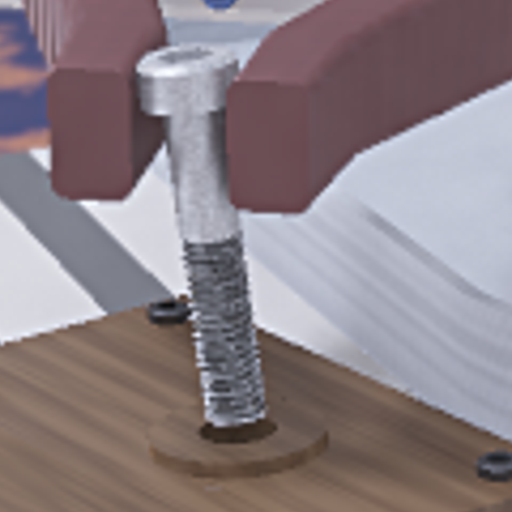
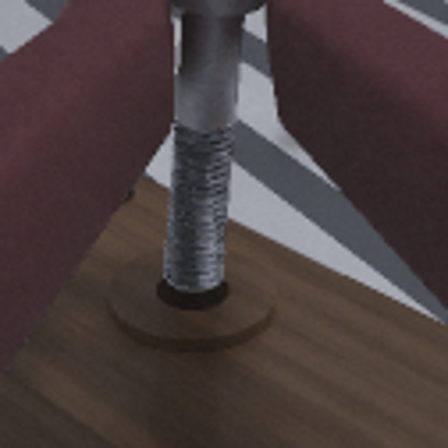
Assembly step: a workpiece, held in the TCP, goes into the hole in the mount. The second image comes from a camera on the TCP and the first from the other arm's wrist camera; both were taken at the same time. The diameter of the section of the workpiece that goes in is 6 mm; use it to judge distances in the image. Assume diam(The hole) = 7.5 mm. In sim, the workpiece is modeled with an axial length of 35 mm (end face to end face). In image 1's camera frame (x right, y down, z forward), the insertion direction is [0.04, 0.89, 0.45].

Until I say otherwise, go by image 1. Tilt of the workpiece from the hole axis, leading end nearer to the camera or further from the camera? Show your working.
If it were straight, the workpiece would be seen about 69° from end-on
It's seen about 71° from end-on
Its top leans 71 - 69 = 2° further from the camera, so its leading end points nearer to the camera
Final answer: nearer
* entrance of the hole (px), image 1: [237, 429]
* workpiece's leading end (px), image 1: [236, 415]
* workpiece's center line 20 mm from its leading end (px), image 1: [207, 211]
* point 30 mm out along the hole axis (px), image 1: [214, 122]
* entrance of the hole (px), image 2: [192, 289]
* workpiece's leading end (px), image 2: [192, 277]
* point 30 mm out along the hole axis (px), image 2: [192, 13]
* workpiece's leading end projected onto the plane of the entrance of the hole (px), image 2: [192, 289]
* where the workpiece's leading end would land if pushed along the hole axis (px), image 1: [237, 429]
